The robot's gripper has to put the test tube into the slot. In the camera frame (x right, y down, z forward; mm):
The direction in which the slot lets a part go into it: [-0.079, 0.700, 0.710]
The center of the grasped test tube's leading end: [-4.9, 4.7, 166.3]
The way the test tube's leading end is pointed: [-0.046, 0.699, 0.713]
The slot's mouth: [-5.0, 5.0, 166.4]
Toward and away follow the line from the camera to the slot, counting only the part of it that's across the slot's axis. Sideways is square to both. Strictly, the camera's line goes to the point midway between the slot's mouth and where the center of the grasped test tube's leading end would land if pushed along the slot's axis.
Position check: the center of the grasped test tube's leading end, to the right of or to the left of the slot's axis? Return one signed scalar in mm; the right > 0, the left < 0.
0.0
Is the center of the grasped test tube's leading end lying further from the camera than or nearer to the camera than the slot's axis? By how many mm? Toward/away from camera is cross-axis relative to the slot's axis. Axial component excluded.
further, 0.1 mm
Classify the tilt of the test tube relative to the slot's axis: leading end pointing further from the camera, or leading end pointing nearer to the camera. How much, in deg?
0°
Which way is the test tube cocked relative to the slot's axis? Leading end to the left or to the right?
right
